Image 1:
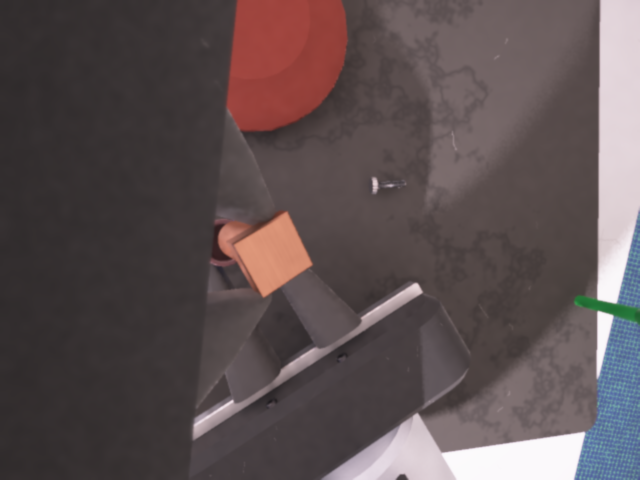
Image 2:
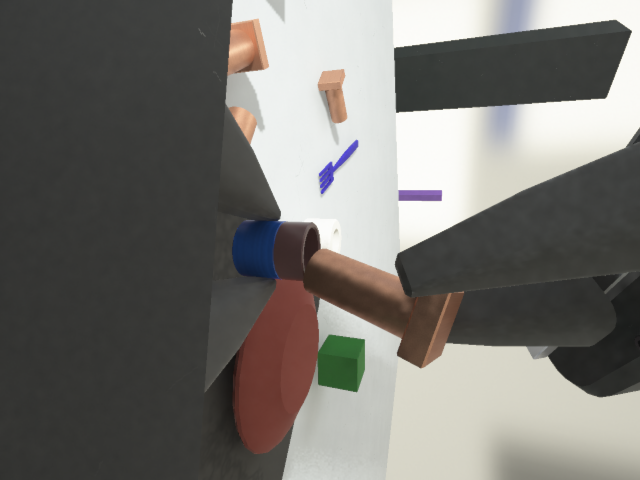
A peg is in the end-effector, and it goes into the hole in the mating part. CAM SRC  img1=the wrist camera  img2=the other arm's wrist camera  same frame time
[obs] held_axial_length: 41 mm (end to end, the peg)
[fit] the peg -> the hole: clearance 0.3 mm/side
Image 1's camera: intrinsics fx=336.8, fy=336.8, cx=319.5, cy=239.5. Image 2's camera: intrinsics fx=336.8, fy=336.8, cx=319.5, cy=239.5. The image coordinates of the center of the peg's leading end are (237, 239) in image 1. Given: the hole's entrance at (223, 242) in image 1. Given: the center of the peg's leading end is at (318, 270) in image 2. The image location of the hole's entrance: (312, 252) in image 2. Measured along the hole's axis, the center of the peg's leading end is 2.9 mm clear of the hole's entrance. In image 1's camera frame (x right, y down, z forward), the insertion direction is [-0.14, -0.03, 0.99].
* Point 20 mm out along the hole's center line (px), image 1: (215, 245)
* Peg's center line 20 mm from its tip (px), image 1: (253, 245)
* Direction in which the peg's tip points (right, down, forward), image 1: [-0.49, -0.12, 0.86]
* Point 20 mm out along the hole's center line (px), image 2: (373, 255)
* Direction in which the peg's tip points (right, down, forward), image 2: [-0.79, -0.30, 0.53]
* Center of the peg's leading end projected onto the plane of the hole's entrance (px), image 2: (309, 270)
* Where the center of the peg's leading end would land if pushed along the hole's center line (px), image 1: (238, 238)
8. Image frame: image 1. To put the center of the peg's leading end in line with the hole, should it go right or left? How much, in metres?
0.006 m left
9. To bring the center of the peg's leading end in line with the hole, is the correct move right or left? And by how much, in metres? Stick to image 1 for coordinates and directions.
0.006 m left
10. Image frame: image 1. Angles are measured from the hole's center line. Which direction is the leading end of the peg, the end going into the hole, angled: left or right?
left
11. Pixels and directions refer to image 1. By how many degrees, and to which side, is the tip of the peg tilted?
22° to the left
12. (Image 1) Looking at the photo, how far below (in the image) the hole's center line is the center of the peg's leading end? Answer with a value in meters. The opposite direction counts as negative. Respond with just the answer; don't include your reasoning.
-0.002
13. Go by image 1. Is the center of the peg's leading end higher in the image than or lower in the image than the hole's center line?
Higher
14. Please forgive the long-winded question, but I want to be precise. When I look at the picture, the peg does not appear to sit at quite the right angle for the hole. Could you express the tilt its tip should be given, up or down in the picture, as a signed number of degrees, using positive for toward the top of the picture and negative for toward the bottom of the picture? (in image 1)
-5°
